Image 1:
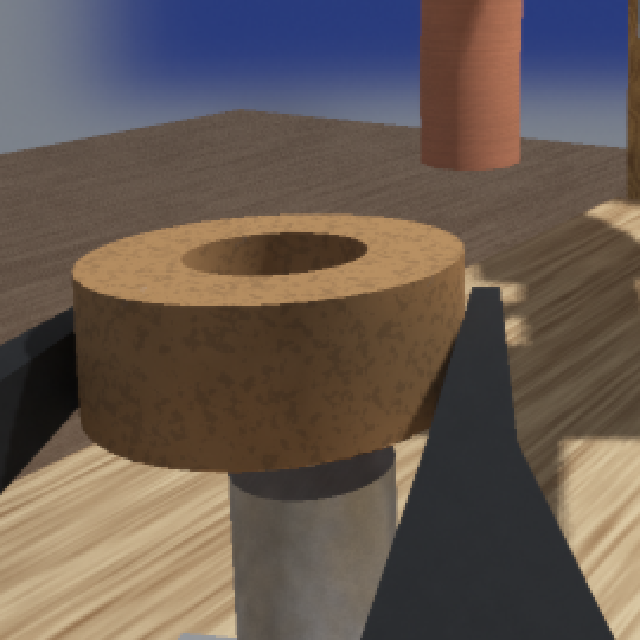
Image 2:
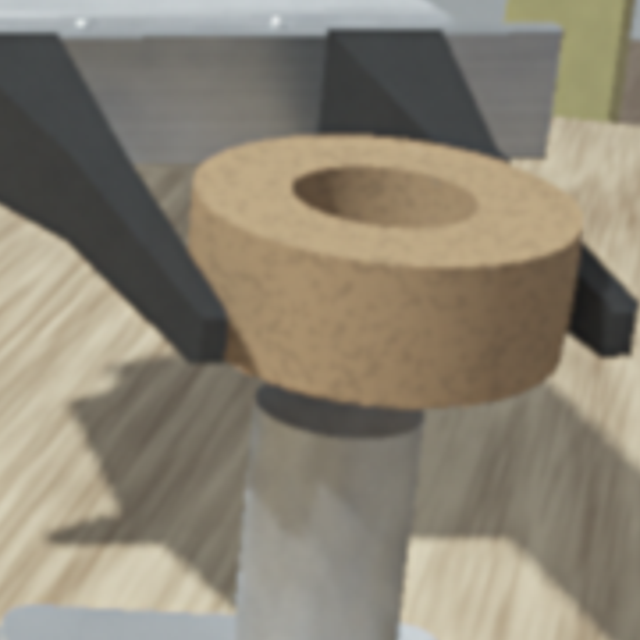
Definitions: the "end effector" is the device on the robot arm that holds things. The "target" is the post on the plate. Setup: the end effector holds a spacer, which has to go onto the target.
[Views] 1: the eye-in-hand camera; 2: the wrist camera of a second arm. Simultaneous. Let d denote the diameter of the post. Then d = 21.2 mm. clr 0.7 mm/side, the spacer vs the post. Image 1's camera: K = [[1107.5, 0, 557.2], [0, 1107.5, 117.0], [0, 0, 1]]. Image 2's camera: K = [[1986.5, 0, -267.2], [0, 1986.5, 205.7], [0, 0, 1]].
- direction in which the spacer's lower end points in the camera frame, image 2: [0.00, 0.94, 0.35]
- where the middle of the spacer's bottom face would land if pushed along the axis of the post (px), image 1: (283, 466)
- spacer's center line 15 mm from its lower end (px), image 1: (277, 277)
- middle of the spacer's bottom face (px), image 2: (367, 328)
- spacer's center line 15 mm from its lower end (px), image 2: (380, 219)
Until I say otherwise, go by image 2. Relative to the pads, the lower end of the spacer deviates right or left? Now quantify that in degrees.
0°
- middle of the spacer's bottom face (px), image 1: (280, 393)
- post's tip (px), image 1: (313, 459)
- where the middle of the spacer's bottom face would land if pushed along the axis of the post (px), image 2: (359, 399)
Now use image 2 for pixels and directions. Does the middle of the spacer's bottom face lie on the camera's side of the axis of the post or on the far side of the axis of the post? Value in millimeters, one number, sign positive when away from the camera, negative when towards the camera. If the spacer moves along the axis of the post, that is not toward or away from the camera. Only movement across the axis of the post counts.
2.8
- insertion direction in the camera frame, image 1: [0.00, 0.99, 0.16]
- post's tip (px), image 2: (338, 405)
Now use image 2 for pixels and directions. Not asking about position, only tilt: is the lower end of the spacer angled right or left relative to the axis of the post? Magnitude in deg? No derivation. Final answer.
left, 1°
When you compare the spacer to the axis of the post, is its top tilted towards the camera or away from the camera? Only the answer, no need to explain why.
towards
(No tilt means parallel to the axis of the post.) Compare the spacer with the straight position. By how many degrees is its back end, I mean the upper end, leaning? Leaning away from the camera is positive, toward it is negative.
-2°
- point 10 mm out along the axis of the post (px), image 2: (346, 333)
